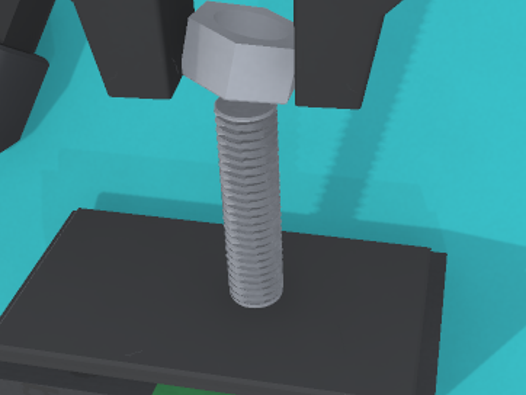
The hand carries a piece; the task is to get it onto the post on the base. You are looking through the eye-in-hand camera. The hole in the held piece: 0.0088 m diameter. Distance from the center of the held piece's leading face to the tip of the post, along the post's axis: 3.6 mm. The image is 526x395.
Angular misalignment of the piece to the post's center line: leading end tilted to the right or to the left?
Left
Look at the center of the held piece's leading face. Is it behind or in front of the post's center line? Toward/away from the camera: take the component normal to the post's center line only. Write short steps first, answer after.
Leading end at [240, 79], post at [245, 102]
Gap along the axis ≈ 3.6 mm
Pushed straight on, it lands at [242, 106]
Its miss has a component of 3.1 px toward the viewer
Scale that way ≈ 4.09 px/mm
Offset = 3.1 / 4.09 = 0.8 mm
=> In front
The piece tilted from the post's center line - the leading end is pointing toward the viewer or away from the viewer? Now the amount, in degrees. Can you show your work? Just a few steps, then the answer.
If it were straight, the piece would be seen about 62° from end-on
It's seen about 68° from end-on
Its back end leans 68 - 62 = 6° away from the viewer, so its leading end points toward the viewer
=> Toward, 6°
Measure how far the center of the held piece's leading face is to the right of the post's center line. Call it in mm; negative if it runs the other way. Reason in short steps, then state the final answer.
Leading end at [240, 79], post at [245, 102]
Gap along the axis ≈ 3.6 mm
Pushed straight on, it lands at [242, 106]
Its miss has a component of 3.4 px to the left
Scale that way ≈ 8.24 px/mm
Offset = 3.4 / 8.24 = 0.4 mm
=> -0.4
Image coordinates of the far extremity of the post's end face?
[244, 87]
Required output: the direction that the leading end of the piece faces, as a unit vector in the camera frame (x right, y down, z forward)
[-0.23, 0.82, 0.52]
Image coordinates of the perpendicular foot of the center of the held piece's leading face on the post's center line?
[243, 76]
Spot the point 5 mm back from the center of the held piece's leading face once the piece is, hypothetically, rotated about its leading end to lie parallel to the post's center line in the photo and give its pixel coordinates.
[238, 40]
